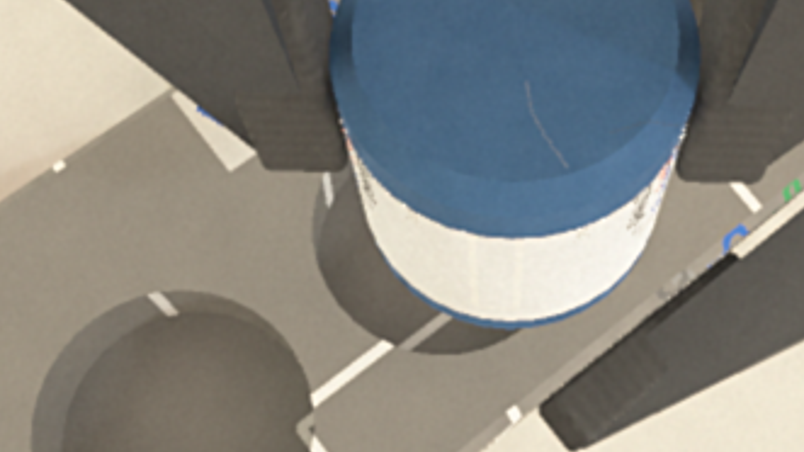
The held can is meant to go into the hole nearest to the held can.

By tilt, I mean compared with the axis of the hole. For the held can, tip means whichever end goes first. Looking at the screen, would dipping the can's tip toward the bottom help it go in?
No

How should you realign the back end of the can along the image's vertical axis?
Tilt it down

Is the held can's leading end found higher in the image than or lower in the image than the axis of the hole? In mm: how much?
2.3 mm lower

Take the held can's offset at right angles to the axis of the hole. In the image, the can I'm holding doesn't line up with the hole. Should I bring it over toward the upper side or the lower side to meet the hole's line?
upper

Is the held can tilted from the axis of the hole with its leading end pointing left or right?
right

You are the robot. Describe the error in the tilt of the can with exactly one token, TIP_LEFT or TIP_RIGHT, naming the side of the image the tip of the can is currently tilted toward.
TIP_RIGHT
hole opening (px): (443, 225)
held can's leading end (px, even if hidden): (510, 197)
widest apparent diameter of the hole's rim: 260 px
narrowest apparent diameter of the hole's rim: 249 px
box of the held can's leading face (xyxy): [387, 87, 633, 314]
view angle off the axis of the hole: 15°
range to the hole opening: 14.4 cm
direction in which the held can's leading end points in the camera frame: [-0.01, 0.38, 0.92]
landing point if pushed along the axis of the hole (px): (494, 245)
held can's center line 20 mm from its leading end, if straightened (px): (532, 133)
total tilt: 8°
